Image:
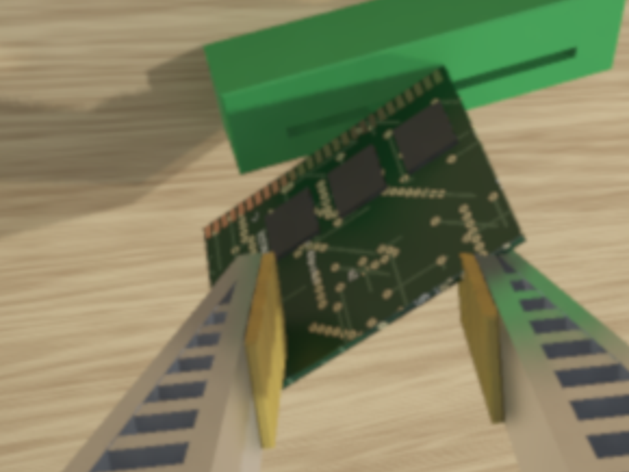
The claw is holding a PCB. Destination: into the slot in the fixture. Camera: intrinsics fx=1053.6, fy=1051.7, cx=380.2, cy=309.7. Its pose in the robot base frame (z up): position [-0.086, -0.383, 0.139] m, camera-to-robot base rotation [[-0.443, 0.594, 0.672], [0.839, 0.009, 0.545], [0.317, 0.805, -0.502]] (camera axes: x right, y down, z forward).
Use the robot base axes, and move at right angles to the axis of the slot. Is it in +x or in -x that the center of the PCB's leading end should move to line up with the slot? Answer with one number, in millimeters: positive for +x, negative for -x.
-17
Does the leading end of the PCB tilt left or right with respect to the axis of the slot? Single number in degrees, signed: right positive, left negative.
3
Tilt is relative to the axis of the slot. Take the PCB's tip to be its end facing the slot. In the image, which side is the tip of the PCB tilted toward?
Right
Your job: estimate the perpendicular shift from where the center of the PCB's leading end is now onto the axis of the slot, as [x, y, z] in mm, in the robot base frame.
[-16.9, 16.2, 0.0]
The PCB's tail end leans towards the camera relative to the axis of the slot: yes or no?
yes
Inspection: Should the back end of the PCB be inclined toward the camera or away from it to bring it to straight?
The back end should be inclined 16° away from the camera.
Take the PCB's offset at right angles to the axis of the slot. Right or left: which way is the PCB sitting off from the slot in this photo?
left
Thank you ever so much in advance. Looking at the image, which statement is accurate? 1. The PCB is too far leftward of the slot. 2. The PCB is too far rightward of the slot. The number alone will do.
1
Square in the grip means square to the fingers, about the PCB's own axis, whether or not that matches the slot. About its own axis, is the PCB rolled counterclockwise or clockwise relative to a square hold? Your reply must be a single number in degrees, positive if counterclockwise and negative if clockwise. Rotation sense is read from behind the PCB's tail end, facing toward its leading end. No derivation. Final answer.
29
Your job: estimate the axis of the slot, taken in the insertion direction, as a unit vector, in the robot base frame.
[0.00, 0.00, -1.00]
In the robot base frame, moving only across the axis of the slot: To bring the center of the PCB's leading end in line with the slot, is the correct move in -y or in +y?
+y
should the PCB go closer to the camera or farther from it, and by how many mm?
closer to the camera, 1 mm
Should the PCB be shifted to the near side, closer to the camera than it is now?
Yes
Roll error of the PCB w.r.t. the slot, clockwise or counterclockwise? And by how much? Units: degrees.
counterclockwise, 27 degrees
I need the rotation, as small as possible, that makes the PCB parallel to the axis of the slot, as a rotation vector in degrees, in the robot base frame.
[-13, 10, 0]
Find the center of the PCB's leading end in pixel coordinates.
(321, 151)
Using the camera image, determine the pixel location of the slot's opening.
(434, 91)
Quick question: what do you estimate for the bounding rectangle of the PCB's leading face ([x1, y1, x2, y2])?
[205, 66, 444, 230]
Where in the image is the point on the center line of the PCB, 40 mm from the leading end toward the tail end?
(358, 293)
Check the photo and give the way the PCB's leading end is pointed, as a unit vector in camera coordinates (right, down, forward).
[-0.19, -0.67, 0.72]
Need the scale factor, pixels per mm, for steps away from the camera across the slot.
3.6
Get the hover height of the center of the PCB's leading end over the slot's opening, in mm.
1 mm
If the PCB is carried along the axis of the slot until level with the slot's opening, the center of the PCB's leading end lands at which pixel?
(320, 148)
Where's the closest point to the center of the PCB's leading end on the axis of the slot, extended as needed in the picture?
(436, 95)
